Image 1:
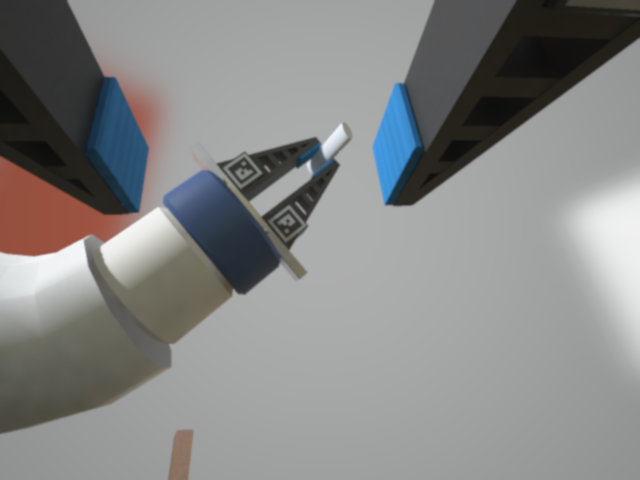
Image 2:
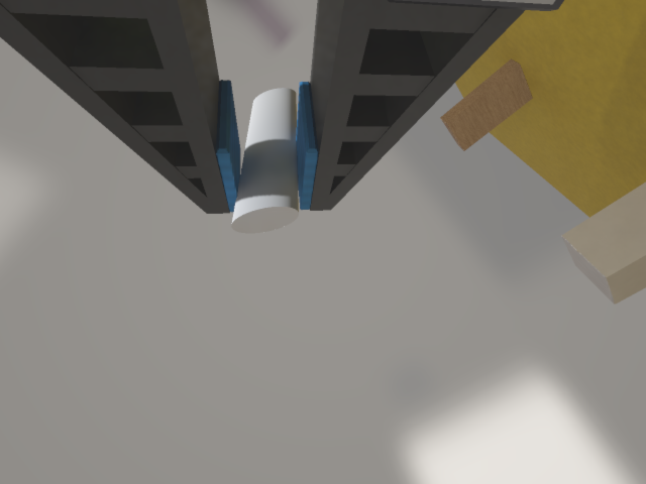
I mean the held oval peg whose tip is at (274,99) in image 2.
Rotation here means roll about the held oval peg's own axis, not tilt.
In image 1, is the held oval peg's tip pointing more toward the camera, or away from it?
toward
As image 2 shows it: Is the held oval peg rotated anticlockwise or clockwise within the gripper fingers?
anticlockwise
